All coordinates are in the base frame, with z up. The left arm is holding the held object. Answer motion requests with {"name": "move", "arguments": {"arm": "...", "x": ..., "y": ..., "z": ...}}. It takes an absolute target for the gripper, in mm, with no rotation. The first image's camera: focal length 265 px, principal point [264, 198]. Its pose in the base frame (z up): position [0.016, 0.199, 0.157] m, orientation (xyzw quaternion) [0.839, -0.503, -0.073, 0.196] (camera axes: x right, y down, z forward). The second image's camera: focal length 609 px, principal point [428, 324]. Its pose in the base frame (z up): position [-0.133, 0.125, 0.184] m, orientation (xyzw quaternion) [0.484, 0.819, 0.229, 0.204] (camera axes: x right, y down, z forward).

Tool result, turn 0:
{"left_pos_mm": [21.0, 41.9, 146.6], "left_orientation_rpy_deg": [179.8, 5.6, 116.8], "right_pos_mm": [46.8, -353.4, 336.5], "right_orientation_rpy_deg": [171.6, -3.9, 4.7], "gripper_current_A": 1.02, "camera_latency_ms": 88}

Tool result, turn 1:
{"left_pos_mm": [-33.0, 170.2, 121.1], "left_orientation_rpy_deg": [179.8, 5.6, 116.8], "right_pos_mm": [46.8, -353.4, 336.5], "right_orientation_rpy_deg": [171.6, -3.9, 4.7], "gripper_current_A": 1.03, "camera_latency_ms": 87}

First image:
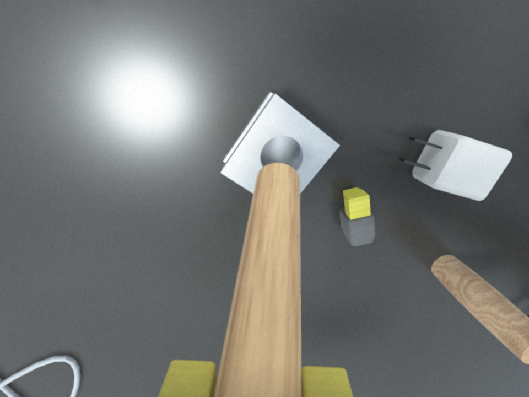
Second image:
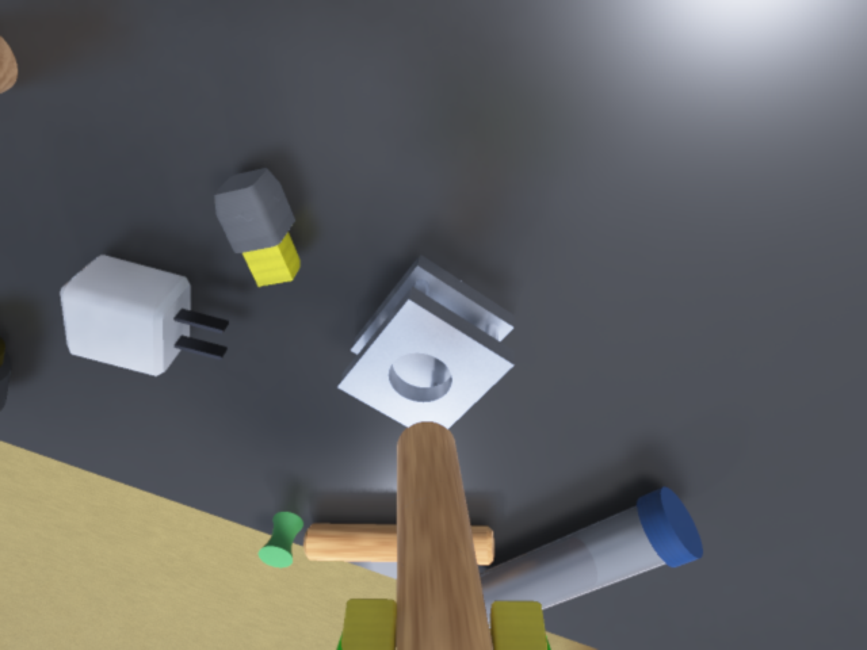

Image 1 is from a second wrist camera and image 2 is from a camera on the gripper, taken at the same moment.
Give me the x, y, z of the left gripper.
[-33.0, 170.2, 121.1]
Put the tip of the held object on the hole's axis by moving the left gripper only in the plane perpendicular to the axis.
{"name": "move", "arguments": {"arm": "left", "x": -30.1, "y": 165.5, "z": 121.1}}
